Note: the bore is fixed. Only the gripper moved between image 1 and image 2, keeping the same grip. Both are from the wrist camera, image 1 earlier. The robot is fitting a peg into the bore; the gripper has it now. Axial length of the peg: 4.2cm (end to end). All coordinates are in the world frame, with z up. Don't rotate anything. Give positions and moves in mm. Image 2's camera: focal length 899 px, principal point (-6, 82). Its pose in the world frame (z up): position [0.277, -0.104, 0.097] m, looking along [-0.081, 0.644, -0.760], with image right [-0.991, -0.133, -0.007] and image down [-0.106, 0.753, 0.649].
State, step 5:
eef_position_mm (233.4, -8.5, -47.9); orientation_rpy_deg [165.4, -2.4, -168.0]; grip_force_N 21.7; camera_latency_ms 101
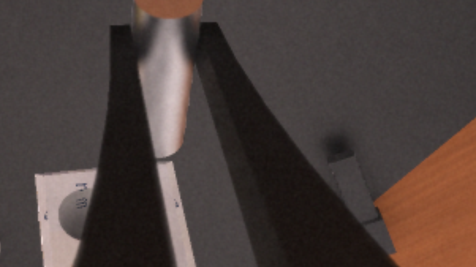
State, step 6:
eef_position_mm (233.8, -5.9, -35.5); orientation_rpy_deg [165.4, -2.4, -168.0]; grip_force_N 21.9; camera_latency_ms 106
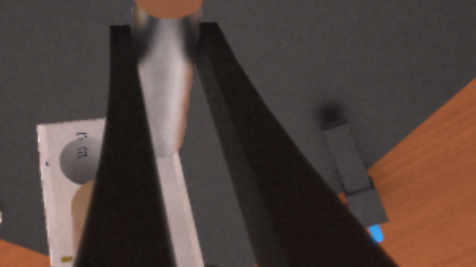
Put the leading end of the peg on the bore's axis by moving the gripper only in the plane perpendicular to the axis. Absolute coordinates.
(247.3, -2.0, -30.7)
